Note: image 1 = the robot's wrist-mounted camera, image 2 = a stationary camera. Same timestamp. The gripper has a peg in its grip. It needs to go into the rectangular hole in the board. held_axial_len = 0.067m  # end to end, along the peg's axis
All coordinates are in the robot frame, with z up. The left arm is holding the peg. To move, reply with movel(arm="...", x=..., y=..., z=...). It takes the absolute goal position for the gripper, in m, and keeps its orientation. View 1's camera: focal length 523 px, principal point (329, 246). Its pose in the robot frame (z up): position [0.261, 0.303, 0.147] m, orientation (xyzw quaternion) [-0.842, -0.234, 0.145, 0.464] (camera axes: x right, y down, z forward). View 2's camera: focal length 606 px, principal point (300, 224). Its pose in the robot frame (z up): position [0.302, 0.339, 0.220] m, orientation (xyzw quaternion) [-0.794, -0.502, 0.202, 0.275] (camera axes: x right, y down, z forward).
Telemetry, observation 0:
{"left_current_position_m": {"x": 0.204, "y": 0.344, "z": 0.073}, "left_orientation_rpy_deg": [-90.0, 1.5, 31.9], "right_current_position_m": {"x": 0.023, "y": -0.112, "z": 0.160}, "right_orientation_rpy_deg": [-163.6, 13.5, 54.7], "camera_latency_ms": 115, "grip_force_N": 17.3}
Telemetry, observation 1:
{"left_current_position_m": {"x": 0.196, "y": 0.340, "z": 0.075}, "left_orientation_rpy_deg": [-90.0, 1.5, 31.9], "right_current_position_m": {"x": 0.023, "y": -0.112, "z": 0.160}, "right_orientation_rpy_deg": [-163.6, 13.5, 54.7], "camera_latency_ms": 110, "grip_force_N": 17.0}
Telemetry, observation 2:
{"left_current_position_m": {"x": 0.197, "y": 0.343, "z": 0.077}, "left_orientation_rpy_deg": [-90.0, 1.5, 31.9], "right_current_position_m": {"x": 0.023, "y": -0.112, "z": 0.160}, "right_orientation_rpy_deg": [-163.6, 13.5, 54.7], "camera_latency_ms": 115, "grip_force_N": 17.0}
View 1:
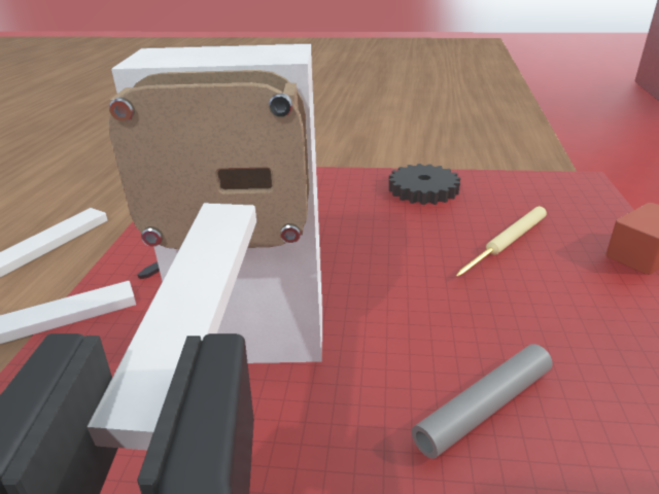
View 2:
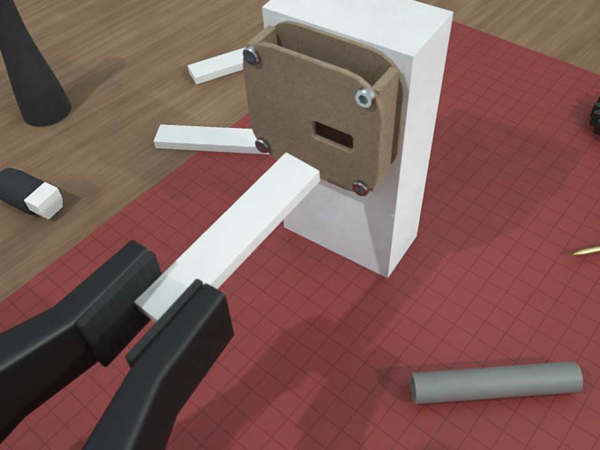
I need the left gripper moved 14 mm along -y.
movel(arm="left", x=0.197, y=0.329, z=0.077)
